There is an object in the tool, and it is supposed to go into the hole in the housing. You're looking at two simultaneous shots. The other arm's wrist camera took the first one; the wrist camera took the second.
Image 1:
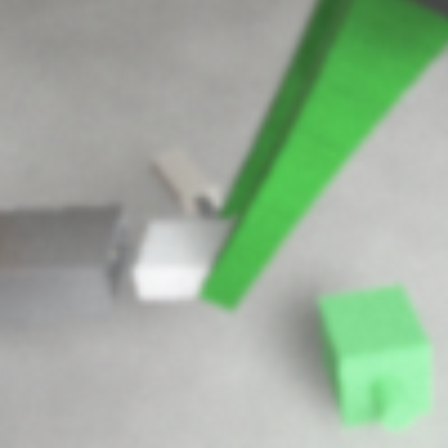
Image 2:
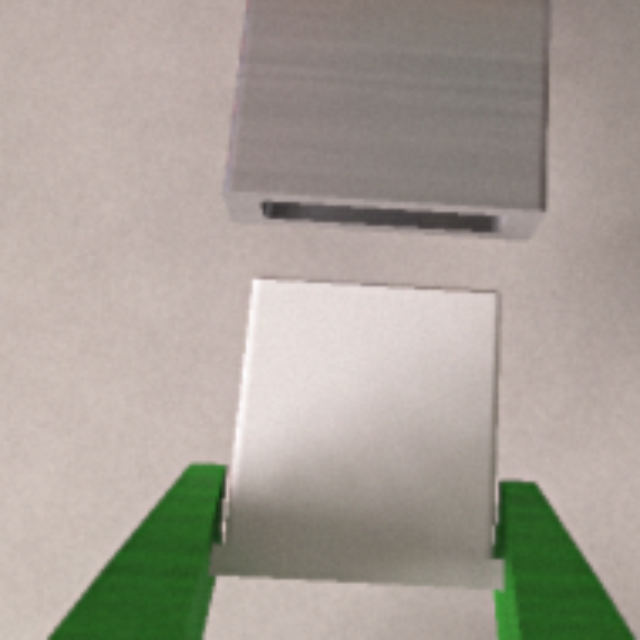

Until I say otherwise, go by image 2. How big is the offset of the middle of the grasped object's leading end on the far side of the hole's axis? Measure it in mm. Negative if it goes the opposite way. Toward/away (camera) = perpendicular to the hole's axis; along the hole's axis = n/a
0.0
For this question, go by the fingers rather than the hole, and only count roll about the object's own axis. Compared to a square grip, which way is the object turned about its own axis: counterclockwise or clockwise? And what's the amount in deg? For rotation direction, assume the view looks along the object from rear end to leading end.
0°
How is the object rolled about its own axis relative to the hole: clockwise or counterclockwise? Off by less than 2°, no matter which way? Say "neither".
neither
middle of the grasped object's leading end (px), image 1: [144, 259]
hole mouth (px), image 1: [118, 260]
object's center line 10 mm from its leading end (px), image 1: [188, 257]
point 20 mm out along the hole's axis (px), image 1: [206, 257]
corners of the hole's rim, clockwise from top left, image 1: [124, 220], [129, 249], [113, 301], [107, 272]
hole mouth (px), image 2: [383, 217]
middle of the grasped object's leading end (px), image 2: [377, 289]
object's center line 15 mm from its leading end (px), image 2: [362, 490]
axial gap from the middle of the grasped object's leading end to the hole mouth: 5.9 mm
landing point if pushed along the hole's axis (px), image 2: [383, 217]
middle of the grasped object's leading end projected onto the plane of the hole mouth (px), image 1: [118, 260]
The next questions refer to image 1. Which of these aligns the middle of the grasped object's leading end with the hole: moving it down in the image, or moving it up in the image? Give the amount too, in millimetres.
0.0 mm
